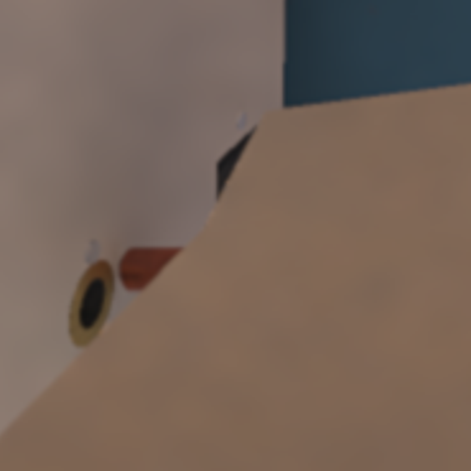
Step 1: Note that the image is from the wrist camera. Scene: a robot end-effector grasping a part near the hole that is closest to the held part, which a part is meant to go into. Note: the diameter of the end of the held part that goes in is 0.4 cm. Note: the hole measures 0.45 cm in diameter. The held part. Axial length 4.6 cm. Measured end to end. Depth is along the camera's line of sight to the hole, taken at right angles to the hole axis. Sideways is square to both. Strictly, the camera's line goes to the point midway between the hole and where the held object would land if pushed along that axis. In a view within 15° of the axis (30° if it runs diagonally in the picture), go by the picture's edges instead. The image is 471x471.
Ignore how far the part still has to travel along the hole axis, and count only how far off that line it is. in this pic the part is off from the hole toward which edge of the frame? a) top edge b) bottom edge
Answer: a

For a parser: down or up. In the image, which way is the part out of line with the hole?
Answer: up

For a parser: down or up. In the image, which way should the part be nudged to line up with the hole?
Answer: down

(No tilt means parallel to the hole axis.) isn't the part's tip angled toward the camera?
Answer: no

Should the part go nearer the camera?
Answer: Yes

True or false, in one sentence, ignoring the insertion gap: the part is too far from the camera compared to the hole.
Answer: True, it is too far from the camera.

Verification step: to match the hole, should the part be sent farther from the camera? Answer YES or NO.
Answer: NO

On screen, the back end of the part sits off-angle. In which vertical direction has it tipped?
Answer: Up

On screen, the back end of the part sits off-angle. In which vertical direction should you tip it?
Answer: Down
